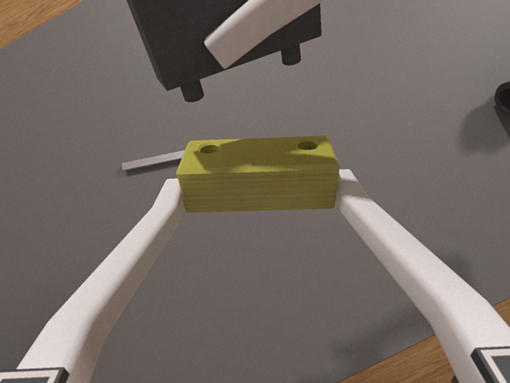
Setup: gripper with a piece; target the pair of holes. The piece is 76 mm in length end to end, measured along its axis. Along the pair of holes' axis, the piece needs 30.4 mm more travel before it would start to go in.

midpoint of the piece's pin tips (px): [245, 79]
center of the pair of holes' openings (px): [258, 145]
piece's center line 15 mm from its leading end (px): [237, 43]
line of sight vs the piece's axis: 70 deg
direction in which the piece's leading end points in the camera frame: [0.18, 0.75, 0.64]
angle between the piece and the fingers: 64 deg
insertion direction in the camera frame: [0.05, 0.80, 0.60]
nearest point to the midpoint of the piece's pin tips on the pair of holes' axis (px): [254, 82]
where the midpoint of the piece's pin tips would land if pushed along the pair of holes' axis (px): [249, 142]
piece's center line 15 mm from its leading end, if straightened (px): [242, 42]
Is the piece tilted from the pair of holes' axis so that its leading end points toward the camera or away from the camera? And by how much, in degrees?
away, 4 deg
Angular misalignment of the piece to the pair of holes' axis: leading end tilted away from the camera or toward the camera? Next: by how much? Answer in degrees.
away, 4 deg
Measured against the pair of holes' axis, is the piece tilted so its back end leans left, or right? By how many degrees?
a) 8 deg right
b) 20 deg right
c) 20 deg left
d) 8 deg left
d
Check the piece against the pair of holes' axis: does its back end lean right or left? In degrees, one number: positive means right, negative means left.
-8
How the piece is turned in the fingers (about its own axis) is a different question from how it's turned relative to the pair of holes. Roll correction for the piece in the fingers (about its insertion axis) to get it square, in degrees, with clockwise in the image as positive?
27°
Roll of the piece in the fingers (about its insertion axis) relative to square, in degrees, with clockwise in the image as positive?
-27°
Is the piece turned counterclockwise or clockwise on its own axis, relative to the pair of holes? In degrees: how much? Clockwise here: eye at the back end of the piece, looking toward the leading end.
counterclockwise, 27 deg
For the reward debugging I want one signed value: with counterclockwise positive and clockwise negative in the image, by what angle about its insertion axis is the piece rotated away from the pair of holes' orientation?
27°
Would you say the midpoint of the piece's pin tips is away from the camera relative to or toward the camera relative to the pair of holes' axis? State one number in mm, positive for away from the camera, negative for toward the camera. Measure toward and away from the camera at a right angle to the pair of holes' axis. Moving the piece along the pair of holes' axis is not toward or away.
+4
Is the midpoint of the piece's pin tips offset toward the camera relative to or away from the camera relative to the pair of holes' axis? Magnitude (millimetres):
away, 4 mm
